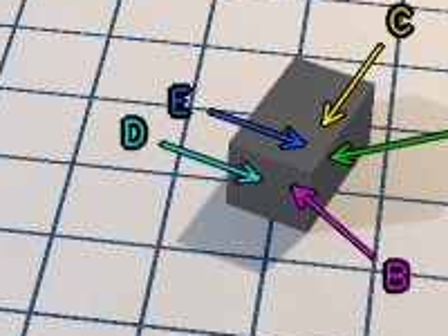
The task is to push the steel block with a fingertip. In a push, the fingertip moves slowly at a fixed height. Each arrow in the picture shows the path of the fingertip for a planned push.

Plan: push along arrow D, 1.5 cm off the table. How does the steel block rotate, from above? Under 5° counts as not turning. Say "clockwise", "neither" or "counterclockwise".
counterclockwise
